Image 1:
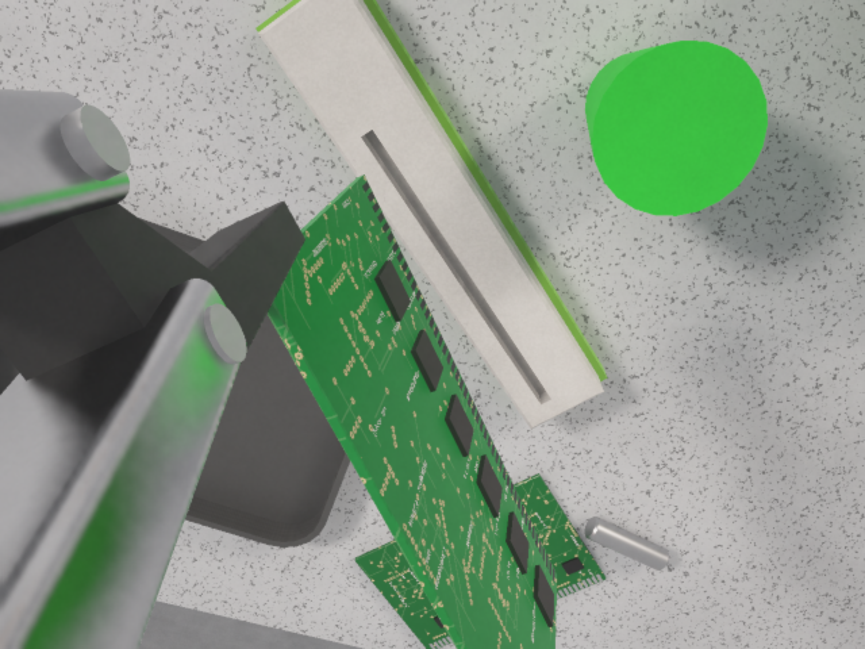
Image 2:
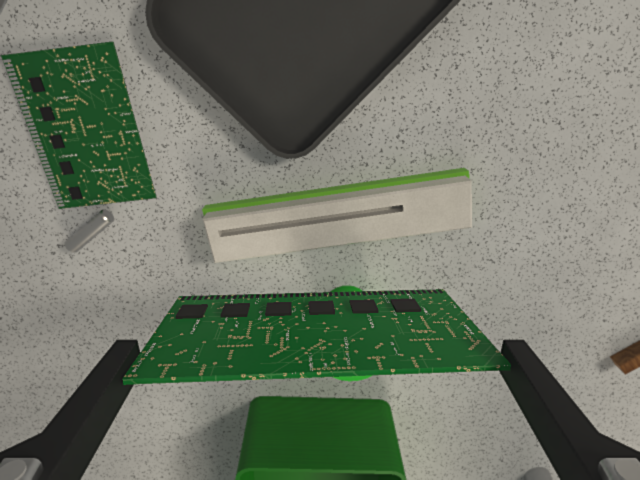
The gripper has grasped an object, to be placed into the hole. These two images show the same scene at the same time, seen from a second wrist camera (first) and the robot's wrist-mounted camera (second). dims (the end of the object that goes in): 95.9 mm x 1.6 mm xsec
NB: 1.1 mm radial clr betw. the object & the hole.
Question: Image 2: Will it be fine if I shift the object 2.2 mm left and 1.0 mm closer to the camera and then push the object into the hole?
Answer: Not yet. Swing the object's back end 2° left and 8° farther from the camera, pivoting on its leading end. Roll it 8° counterclockwise, as seen from its back end. Then make that move, and slide it straight in.
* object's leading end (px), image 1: (467,396)
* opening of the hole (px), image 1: (463,277)
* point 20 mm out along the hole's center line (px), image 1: (464,304)
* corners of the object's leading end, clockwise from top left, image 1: (362,190), (370,186), (553,566), (546,567)
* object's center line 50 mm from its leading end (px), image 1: (422,579)
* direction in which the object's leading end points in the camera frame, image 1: [0.17, -0.42, 0.89]
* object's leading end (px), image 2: (313,294)
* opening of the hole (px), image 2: (310,221)
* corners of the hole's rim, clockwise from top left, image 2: (218,230), (402,204), (402,211), (220,237)
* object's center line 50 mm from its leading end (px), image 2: (321,374)
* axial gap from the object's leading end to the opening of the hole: 72.6 mm
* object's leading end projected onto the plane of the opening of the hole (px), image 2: (314,223)
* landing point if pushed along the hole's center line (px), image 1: (463,270)
